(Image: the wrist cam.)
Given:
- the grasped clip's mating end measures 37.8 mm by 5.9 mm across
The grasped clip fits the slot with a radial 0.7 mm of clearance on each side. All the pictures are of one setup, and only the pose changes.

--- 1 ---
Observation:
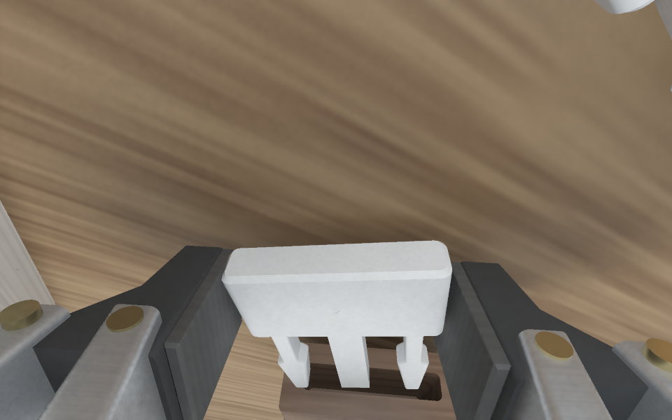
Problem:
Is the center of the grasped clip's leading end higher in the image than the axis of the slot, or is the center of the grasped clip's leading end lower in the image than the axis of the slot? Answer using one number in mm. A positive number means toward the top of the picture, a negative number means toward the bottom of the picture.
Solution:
0.3
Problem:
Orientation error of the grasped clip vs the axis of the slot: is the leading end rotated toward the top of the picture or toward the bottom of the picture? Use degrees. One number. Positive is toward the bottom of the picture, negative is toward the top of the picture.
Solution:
9
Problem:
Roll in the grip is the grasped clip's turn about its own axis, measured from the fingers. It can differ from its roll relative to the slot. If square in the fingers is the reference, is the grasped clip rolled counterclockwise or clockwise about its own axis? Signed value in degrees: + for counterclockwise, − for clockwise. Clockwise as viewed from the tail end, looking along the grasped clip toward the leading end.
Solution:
-1
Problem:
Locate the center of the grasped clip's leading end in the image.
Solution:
[355, 377]

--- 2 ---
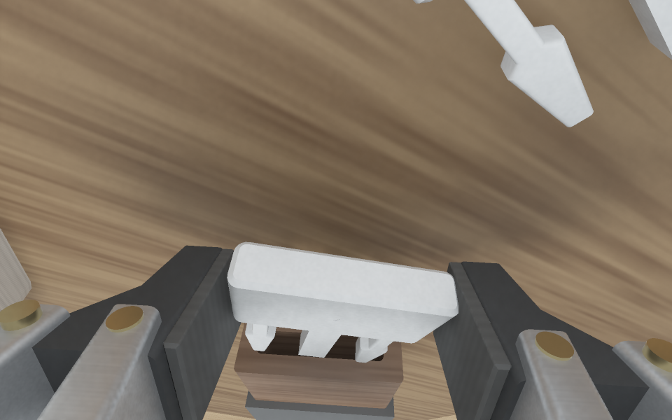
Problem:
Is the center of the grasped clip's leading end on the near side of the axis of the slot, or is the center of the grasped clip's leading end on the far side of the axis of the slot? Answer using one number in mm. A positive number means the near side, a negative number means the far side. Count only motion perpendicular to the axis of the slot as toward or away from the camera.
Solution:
1.9
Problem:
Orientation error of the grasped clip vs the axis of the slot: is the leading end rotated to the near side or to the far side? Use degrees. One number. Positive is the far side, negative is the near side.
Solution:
6
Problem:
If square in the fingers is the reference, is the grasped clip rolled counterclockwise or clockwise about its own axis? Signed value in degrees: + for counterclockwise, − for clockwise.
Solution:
0
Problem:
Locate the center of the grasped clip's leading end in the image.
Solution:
[312, 346]

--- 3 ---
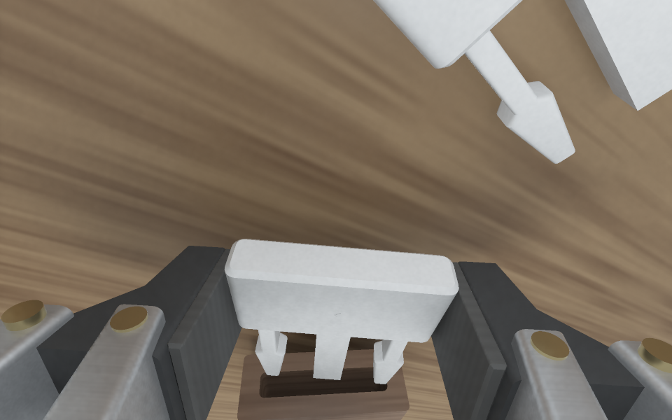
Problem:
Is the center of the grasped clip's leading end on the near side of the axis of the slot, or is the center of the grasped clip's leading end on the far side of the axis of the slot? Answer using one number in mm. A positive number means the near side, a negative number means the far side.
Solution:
0.4
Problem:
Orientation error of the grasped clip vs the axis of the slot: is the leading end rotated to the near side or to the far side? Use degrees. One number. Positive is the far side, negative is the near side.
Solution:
0
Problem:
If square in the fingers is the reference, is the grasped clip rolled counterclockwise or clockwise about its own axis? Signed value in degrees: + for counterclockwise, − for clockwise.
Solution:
0
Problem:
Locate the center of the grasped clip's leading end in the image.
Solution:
[327, 368]

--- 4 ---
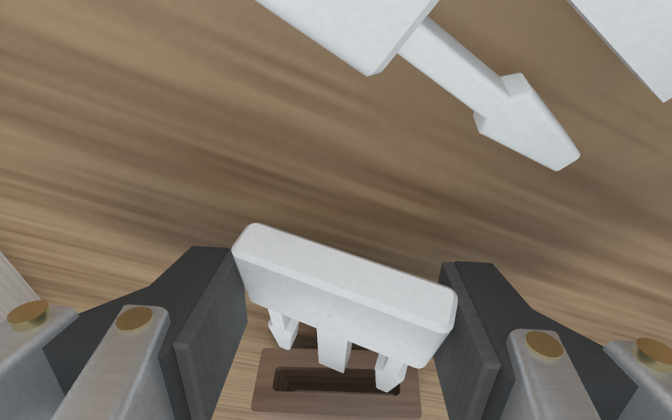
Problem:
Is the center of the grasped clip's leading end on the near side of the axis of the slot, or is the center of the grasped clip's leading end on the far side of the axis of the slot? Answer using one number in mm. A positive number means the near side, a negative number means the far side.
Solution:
-2.5
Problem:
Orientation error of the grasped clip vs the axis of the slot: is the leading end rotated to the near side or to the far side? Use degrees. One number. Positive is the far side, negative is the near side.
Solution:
3
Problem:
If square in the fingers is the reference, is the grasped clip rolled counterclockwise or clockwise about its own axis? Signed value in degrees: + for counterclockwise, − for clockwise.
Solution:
-18
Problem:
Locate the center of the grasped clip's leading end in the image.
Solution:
[334, 358]
